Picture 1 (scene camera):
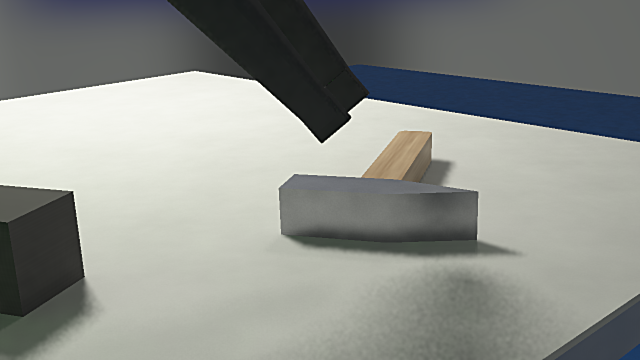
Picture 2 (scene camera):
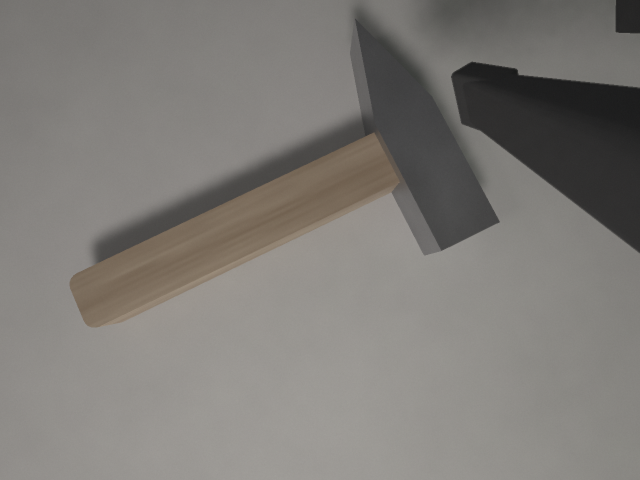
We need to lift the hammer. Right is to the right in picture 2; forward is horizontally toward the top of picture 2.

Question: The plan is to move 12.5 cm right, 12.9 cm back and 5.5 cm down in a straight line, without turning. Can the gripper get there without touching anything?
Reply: No.
